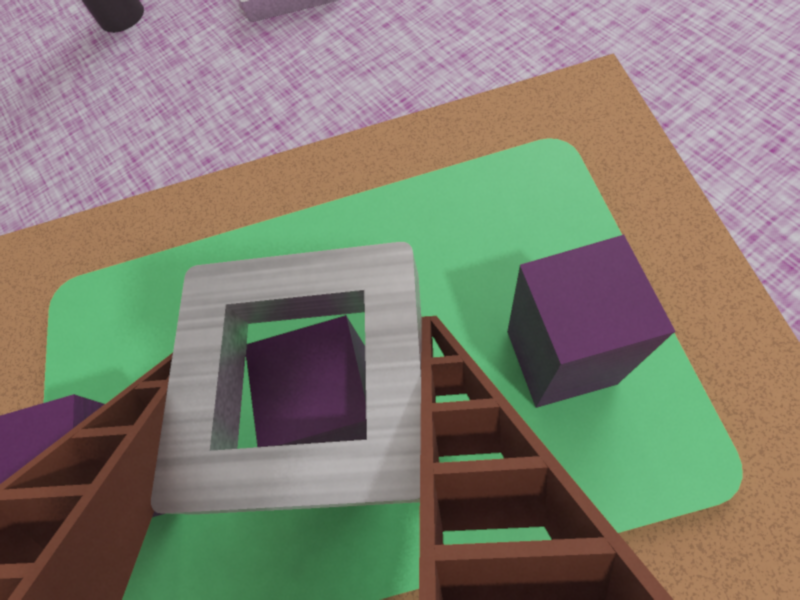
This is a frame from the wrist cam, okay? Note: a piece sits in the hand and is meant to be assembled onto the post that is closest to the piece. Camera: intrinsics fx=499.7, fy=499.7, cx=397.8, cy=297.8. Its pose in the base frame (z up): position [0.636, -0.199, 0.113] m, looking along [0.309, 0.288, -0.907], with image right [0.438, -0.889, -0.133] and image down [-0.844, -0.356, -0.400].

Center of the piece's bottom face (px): (308, 381)
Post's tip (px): (303, 379)
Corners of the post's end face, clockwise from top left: (244, 344), (346, 314), (369, 419), (257, 451)
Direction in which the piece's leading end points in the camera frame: [0.15, 0.41, 0.90]
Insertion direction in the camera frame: [0.13, 0.40, 0.91]
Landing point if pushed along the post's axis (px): (317, 389)
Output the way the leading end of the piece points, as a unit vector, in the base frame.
[0.00, -0.02, -1.00]
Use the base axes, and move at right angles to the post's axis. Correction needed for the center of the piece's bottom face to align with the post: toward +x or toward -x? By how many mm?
0.5 mm +x
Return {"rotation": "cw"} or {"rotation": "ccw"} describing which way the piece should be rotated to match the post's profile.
{"rotation": "ccw"}
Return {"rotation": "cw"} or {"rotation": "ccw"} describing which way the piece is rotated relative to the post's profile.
{"rotation": "cw"}
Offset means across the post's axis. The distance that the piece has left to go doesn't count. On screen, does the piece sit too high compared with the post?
No
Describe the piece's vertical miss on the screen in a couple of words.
Too far down
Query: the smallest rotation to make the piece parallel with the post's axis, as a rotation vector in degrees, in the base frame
[1, 0, 0]
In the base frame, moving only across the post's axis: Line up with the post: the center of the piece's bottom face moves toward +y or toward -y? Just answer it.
+y
